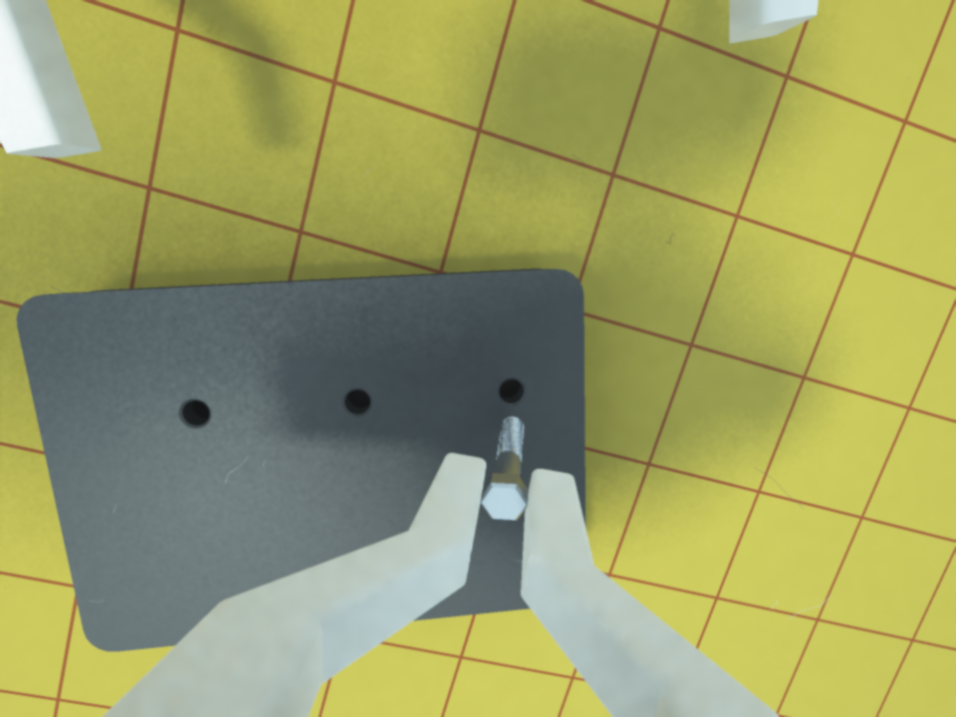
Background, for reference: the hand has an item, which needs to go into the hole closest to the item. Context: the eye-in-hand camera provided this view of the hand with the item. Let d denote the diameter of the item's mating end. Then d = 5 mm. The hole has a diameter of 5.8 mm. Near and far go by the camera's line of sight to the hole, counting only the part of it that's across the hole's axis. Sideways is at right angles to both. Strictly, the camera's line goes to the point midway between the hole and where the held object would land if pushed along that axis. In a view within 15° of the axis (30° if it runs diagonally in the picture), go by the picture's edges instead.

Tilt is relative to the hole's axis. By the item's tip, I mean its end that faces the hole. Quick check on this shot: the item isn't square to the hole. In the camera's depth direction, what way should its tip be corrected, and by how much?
Away from the camera, 5°

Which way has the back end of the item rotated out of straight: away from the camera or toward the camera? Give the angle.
Away from the camera, 5°

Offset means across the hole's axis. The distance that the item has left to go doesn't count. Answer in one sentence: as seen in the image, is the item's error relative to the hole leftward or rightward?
Its error is leftward.

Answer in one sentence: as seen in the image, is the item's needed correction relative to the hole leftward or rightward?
Its needed correction is rightward.

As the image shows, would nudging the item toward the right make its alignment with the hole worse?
No

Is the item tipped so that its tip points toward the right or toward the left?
Its tip points toward the right.

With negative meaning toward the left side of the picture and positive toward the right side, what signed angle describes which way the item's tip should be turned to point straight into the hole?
-17°

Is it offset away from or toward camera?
Away

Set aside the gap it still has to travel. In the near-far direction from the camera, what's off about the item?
It's too far from the camera.

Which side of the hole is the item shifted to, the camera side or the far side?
The far side, 5.1 mm.
